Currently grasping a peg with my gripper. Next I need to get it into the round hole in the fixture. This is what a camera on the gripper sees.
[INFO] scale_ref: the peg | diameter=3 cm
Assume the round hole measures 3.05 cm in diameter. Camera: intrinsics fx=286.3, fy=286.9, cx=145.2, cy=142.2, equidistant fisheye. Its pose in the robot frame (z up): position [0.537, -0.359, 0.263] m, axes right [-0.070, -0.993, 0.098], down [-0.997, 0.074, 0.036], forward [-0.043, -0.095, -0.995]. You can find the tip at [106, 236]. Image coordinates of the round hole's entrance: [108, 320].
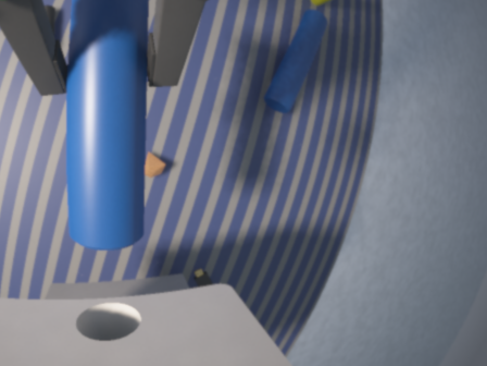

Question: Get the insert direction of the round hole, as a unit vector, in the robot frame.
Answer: [-1.00, 0.00, 0.00]
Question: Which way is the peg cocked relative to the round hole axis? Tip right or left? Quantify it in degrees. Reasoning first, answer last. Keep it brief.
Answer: Tip at [106, 236]
50 mm back along its center line: [106, 110]
If it were straight, that would be at [95, 110]
The difference has a component of 10.5 px right
At about 2.63 px/mm, that's 10.5 / 2.63 = 4.0 mm
Its tail end leans asin(4.0 / 50) = 5° that way, so its tip points left
Final answer: 5 degrees left
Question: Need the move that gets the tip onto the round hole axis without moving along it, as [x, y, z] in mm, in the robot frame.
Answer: [0.0, 4.7, -2.7]
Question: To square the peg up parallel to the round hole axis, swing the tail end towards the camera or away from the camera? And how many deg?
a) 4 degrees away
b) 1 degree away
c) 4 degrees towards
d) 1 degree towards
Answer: a
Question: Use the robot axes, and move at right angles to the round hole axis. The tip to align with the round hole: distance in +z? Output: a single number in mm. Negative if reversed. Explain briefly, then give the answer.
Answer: Move right ≈ -4.4 mm, along [0.00, -1.00, -0.09]
Move away from the camera ≈ 3.1 mm, along [0.00, 0.09, -1.00]
z: -4.4 × -0.09 + 3.1 × -1.0 = -2.7 mm
Final answer: -2.7
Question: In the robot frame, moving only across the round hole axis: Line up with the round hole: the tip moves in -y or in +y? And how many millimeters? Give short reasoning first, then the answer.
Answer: Move right ≈ -4.4 mm, along [0.00, -1.00, -0.09]
Move away from the camera ≈ 3.1 mm, along [0.00, 0.09, -1.00]
y: -4.4 × -1.0 + 3.1 × 0.09 = 4.7 mm
Final answer: 4.7 mm +y
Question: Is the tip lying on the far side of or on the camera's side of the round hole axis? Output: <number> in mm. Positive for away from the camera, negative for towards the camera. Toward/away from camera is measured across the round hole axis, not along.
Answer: -3.1
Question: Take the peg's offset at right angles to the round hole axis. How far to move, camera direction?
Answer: 3.1 mm away from the camera.
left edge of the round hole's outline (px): [75, 323]
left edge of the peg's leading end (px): [74, 236]
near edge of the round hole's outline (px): [110, 340]
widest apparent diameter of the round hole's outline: 65 px
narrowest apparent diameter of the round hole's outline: 37 px
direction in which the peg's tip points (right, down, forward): [-0.02, 1.00, 0.10]
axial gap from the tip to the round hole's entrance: 44.8 mm
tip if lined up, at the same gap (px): [95, 234]
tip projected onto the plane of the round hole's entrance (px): [118, 323]
